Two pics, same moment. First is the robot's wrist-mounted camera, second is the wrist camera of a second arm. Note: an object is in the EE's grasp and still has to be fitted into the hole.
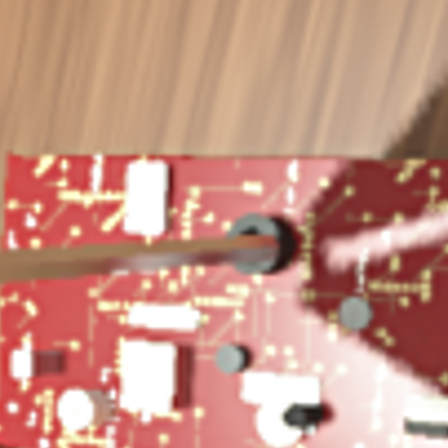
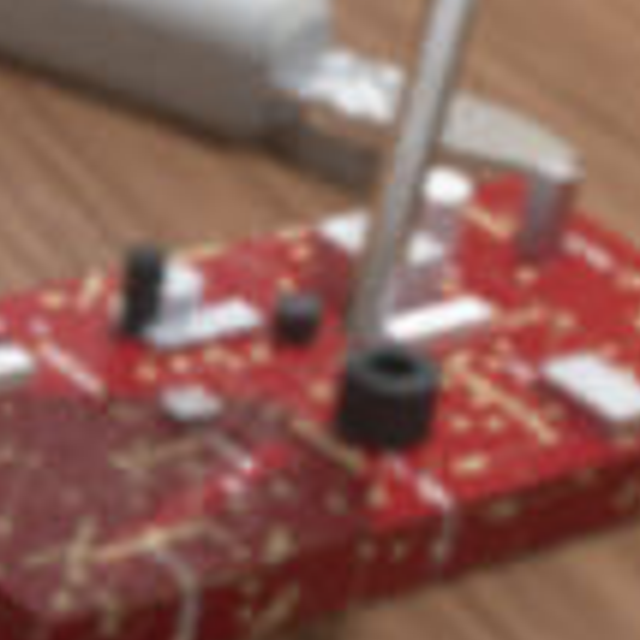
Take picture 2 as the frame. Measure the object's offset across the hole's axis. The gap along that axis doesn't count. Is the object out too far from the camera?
No

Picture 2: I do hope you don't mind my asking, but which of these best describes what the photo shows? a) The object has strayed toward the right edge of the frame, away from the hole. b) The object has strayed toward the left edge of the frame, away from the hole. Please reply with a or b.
b

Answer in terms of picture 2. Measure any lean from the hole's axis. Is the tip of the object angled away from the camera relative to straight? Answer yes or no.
no

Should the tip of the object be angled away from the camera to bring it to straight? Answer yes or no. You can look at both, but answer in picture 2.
yes

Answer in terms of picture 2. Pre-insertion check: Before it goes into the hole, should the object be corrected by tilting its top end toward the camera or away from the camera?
Its top end should be tilted 10.6° toward the camera.

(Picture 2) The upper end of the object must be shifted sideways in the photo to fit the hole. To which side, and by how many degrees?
Left, 4.2°

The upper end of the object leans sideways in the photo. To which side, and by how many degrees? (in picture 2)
Right, 4.2°

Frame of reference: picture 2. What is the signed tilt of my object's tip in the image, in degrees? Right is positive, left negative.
-4.2°
